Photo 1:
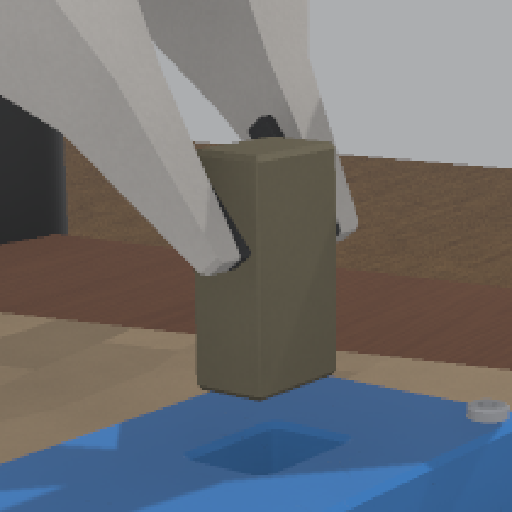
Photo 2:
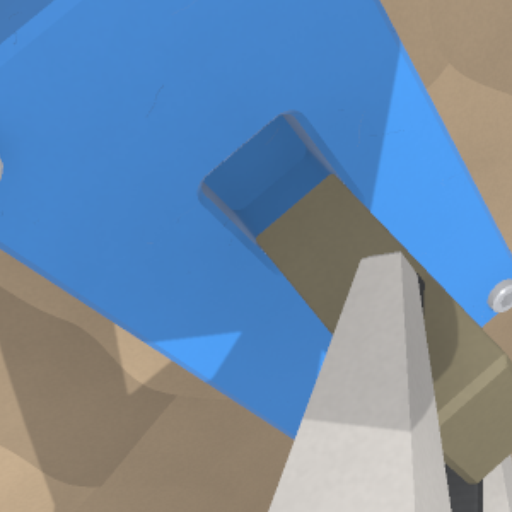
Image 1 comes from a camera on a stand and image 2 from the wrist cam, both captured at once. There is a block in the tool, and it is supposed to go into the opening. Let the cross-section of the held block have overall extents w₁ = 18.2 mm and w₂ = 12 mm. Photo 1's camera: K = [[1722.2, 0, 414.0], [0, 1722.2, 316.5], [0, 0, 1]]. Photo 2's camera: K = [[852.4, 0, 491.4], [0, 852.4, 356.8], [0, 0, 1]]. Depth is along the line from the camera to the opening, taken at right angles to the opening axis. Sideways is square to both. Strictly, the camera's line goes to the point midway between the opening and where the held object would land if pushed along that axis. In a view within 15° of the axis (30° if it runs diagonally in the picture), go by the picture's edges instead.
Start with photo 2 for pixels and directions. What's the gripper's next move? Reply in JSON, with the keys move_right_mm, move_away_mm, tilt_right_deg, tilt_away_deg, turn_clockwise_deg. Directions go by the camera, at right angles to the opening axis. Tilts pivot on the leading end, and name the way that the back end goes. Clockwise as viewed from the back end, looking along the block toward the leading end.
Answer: {"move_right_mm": 0.0, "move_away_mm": 0.0, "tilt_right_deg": 0, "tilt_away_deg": 0, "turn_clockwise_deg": 0}

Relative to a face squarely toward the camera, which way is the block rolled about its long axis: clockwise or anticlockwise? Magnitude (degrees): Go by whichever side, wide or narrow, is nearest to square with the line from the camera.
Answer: 0°

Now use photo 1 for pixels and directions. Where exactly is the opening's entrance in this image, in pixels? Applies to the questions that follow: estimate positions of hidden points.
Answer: [268, 446]

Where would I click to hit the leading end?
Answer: [268, 382]

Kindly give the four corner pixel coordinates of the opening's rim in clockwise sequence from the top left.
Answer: [184, 455], [274, 421], [350, 437], [263, 474]

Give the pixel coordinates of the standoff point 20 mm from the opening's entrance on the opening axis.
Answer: [267, 314]

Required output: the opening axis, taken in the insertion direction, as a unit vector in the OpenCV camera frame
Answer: [-0.01, 0.97, 0.24]

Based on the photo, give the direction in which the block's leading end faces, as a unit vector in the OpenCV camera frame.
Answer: [-0.01, 0.97, 0.24]

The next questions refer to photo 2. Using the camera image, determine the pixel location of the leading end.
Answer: [325, 241]

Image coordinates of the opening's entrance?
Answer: [288, 199]

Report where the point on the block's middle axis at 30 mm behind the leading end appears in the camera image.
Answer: [465, 400]

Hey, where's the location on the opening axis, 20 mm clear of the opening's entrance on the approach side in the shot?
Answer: [369, 290]

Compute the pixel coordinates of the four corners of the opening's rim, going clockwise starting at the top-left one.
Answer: [199, 190], [292, 112], [363, 207], [284, 274]

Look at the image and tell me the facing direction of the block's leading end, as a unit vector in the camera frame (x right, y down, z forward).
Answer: [-0.60, -0.64, 0.49]

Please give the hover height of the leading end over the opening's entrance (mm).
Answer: 9.7 mm

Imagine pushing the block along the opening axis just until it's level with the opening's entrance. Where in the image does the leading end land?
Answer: [287, 199]

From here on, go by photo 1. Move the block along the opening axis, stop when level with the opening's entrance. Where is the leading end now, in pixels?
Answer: [268, 446]

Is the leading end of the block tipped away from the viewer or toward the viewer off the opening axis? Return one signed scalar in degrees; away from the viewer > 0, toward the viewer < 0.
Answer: 0

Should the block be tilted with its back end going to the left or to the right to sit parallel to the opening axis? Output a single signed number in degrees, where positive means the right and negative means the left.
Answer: 0
